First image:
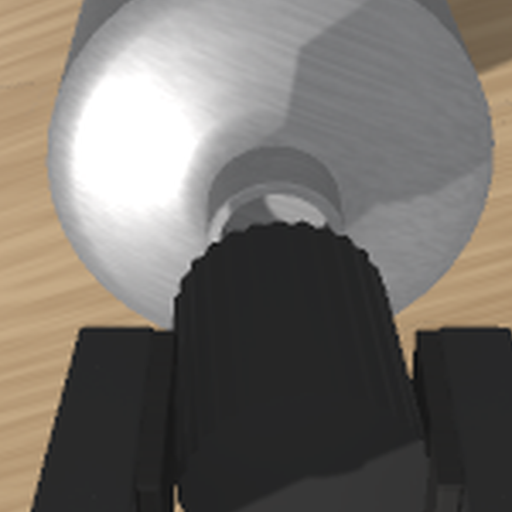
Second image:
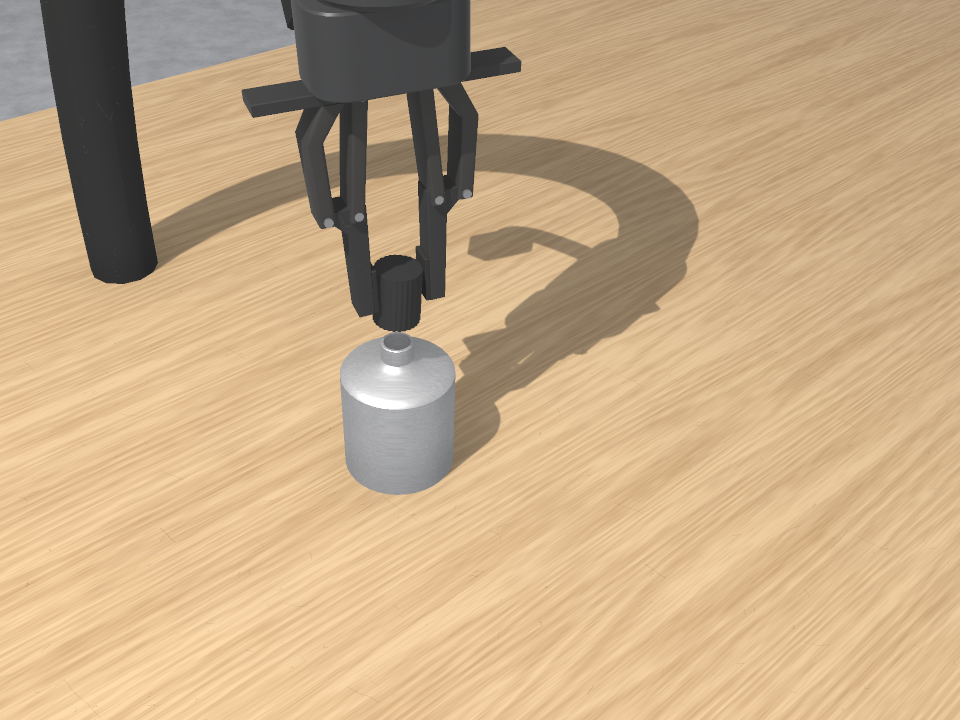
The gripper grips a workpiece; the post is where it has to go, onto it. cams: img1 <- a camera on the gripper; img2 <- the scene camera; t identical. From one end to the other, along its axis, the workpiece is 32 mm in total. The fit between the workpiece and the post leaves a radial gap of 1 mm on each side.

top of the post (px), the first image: (276, 244)
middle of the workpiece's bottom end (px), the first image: (280, 313)
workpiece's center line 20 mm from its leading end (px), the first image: (296, 418)
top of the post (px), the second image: (397, 341)
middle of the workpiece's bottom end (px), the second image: (396, 317)
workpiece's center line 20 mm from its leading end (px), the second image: (397, 286)
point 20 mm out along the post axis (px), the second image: (396, 312)
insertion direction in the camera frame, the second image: [-0.04, 0.78, 0.63]
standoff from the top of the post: 16.1 mm
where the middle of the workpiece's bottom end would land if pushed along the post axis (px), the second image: (396, 341)
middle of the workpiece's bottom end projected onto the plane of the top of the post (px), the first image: (276, 243)

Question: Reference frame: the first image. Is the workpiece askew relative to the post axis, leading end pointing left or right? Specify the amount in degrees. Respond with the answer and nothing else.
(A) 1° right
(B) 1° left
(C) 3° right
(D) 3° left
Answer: D

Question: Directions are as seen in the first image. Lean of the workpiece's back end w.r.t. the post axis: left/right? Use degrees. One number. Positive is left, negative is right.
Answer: -3
